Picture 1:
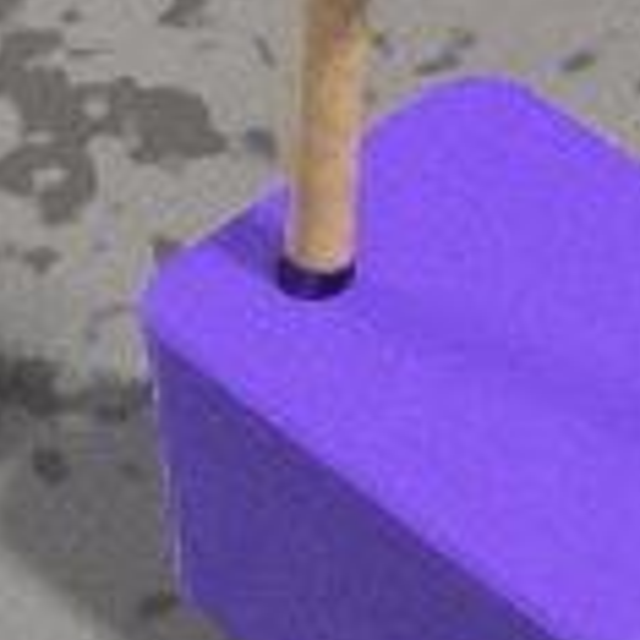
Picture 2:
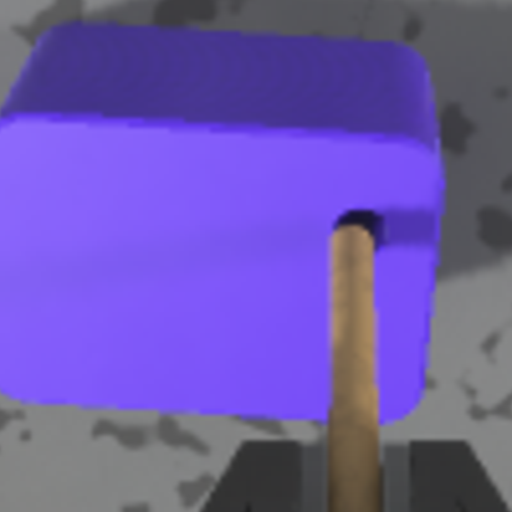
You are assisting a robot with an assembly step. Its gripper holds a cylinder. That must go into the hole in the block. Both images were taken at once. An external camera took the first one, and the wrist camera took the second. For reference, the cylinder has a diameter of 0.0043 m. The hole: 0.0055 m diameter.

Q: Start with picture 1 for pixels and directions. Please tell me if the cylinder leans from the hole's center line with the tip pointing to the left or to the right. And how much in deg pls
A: 7 deg left
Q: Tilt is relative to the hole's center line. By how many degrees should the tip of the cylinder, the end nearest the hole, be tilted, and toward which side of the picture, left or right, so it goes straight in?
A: 7° to the right
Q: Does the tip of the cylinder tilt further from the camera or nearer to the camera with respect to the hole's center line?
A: Nearer
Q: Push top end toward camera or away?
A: toward
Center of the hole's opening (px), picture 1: (314, 270)
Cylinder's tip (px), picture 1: (319, 255)
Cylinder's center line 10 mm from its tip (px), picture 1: (327, 131)
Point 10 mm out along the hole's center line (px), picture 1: (304, 160)
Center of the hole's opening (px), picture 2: (359, 233)
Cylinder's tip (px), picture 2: (351, 241)
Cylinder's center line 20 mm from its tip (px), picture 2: (353, 377)
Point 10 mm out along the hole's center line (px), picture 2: (360, 281)
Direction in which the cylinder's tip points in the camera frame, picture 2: [0.02, -0.50, 0.86]
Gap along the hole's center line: 2 mm
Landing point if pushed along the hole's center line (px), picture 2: (351, 231)
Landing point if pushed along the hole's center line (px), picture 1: (321, 278)
